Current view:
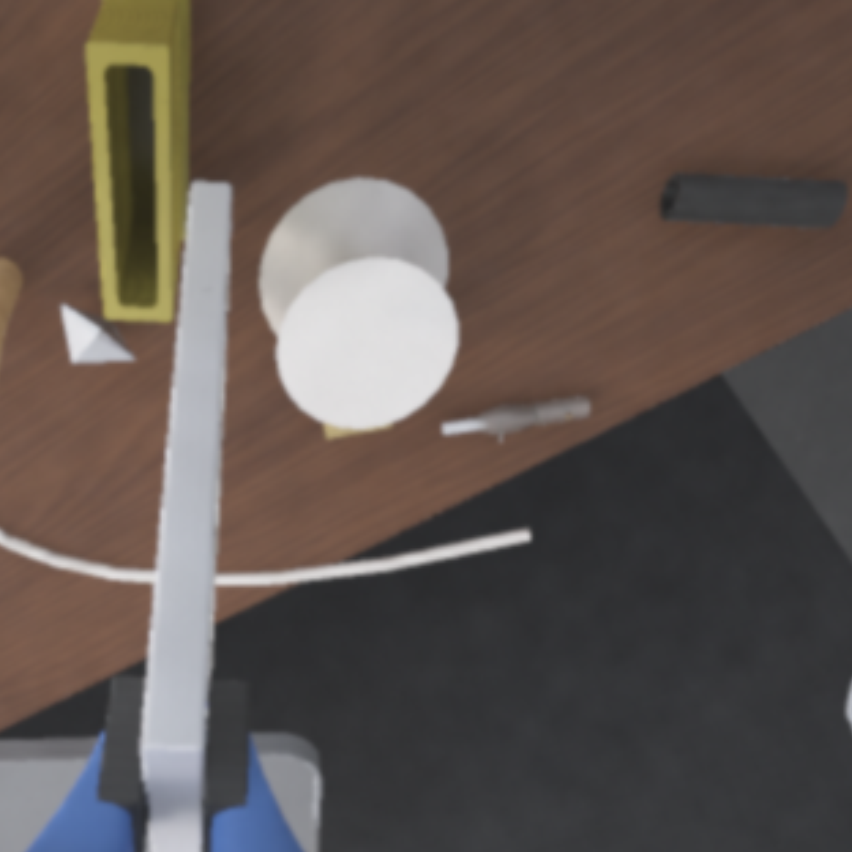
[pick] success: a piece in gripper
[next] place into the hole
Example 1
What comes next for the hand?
Tilt the piece's back end 11° to the near side, pivoting on its tip. Shift the piece 20 mm left and 12 mm to the near side. Then guide it straight in.
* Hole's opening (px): (133, 197)
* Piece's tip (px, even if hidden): (209, 287)
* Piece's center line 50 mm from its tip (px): (199, 438)
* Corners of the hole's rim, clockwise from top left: (103, 63), (153, 65), (159, 308), (117, 307)
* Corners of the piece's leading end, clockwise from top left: (193, 182), (229, 184), (223, 373), (193, 372)
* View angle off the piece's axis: 35°
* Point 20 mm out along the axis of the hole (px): (127, 232)
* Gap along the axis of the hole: 13 mm
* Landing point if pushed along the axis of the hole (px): (210, 264)
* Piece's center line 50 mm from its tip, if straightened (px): (205, 400)
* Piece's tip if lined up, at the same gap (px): (129, 219)
